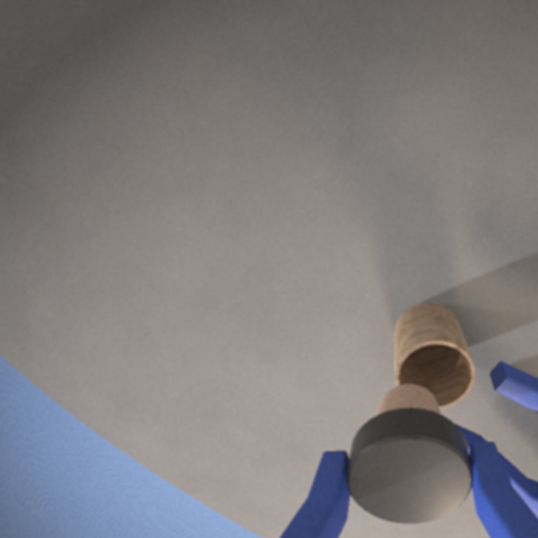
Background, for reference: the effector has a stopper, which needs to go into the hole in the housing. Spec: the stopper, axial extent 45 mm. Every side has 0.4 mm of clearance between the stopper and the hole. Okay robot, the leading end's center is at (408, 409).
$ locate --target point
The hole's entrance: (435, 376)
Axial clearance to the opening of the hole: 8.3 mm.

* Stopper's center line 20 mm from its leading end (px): (409, 439)
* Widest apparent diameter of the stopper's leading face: 58 px
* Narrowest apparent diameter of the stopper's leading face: 47 px
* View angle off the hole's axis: 31 deg
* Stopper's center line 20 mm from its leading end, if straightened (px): (410, 439)
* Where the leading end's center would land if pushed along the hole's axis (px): (408, 398)
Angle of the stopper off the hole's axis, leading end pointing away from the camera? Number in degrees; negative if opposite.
0
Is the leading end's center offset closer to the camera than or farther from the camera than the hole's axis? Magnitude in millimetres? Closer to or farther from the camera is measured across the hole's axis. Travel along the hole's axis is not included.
9.2 mm farther
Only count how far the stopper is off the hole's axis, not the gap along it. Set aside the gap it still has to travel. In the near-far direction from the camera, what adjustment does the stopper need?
Move it nearer the camera.
